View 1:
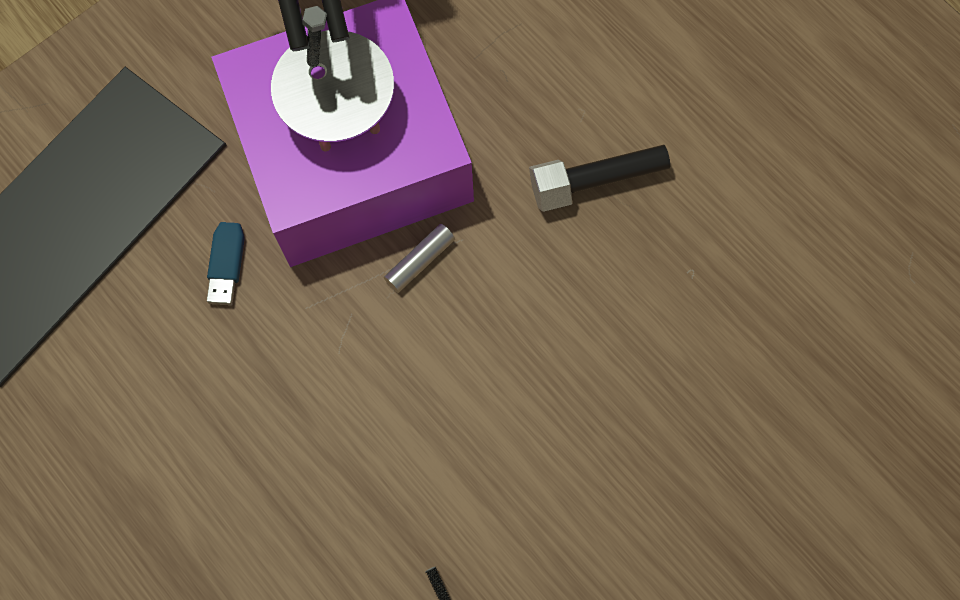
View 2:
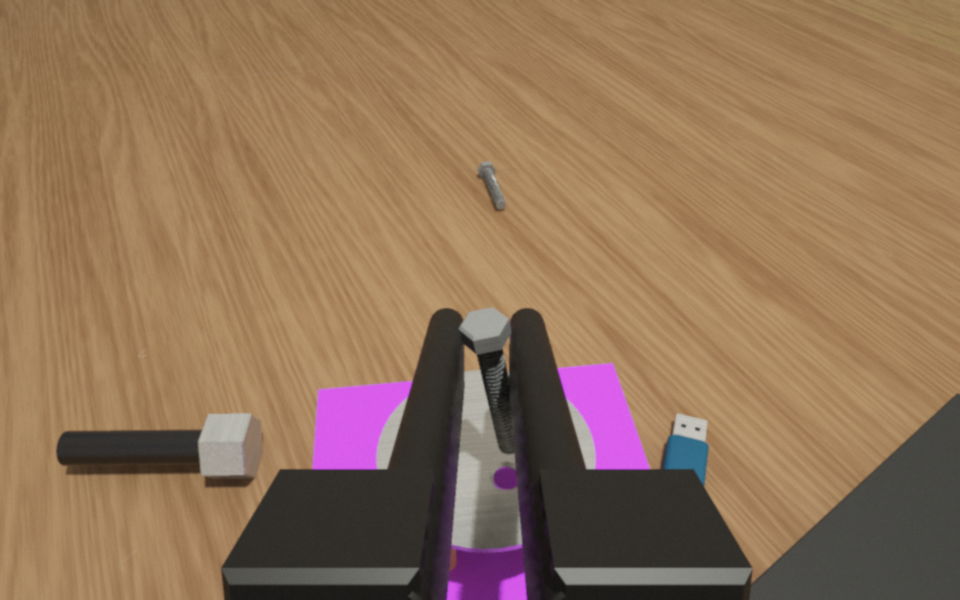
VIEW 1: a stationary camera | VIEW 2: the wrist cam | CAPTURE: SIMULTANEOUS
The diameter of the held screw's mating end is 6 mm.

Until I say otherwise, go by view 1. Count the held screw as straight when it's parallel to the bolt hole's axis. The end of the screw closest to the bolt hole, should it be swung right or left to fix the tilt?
It should be swung right.
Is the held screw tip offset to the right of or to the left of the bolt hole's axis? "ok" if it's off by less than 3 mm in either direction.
ok
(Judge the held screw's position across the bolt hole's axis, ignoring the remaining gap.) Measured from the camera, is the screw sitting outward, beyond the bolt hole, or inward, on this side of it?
Inward
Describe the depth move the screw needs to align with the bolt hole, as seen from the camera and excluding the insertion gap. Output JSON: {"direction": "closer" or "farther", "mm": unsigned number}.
{"direction": "farther", "mm": 1}
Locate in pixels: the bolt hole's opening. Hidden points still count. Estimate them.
[317, 71]
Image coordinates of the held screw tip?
[313, 61]
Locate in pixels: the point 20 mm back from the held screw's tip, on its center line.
[313, 39]
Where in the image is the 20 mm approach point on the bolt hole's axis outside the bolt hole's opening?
[311, 49]
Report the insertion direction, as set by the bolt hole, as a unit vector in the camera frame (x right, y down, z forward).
[0.02, 0.30, 0.95]
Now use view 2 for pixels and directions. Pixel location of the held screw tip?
[510, 445]
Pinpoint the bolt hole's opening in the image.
[506, 475]
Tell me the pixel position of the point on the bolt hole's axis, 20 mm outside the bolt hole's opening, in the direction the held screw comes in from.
[508, 424]
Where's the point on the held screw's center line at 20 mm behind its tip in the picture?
[497, 388]
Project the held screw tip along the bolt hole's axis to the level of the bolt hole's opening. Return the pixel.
[509, 473]
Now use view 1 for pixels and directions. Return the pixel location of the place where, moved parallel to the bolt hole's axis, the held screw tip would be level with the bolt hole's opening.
[316, 73]
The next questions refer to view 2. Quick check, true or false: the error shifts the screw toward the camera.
False
